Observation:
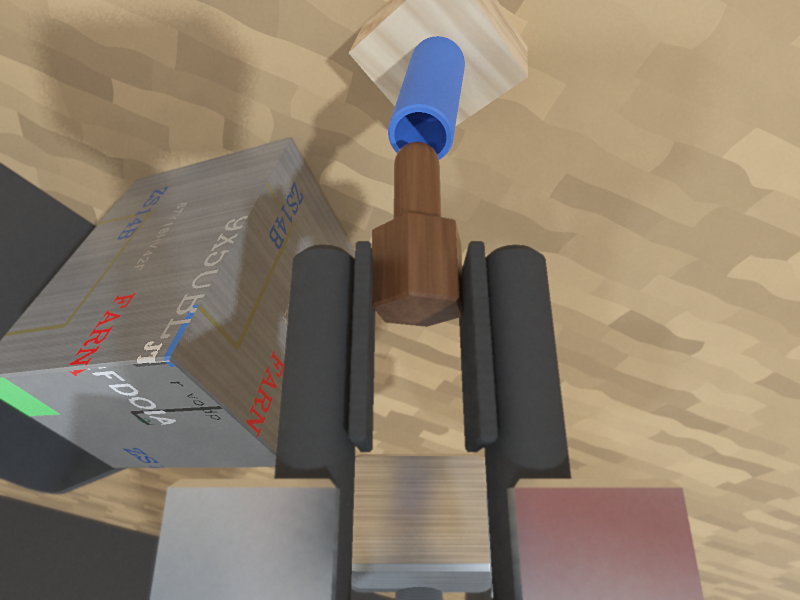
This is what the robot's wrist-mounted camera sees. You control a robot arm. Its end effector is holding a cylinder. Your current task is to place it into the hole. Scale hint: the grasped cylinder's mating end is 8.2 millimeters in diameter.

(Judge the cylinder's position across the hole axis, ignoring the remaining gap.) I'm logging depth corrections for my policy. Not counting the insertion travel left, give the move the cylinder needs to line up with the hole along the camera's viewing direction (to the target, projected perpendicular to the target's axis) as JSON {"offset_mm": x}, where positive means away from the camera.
{"offset_mm": -1.3}
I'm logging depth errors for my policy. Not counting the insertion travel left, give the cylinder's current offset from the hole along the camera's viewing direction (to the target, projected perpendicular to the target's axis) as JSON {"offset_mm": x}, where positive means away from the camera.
{"offset_mm": 1.3}
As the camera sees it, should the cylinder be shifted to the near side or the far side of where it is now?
the near side
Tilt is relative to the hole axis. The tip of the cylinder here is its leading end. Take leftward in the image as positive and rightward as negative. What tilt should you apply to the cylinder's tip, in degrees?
-12°
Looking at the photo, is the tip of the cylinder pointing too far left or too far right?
It's pointing too far left.
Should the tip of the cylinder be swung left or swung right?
It should be swung right.
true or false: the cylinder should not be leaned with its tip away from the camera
false
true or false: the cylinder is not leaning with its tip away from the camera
true
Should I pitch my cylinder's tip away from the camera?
Yes.
